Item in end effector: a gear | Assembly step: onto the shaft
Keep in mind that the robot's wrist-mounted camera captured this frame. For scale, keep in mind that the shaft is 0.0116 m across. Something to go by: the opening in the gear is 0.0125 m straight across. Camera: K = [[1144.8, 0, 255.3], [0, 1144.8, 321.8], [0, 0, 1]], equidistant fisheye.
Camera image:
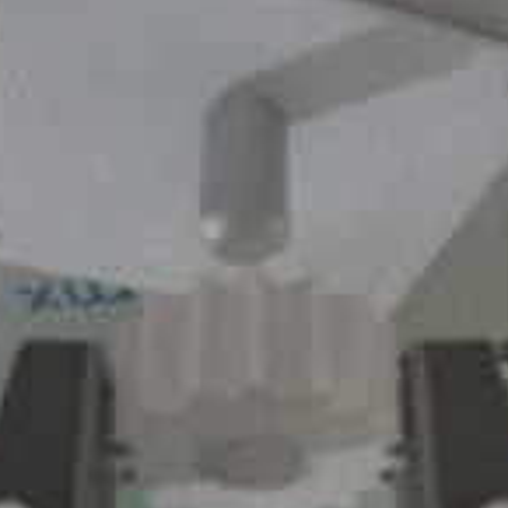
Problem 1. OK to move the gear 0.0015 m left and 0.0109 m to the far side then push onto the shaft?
Yes. It's already straight, so go ahead.
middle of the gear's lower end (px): [256, 352]
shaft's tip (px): [244, 247]
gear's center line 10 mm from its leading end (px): [256, 435]
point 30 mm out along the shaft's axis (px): [242, 461]
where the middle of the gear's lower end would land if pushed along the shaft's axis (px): [256, 190]
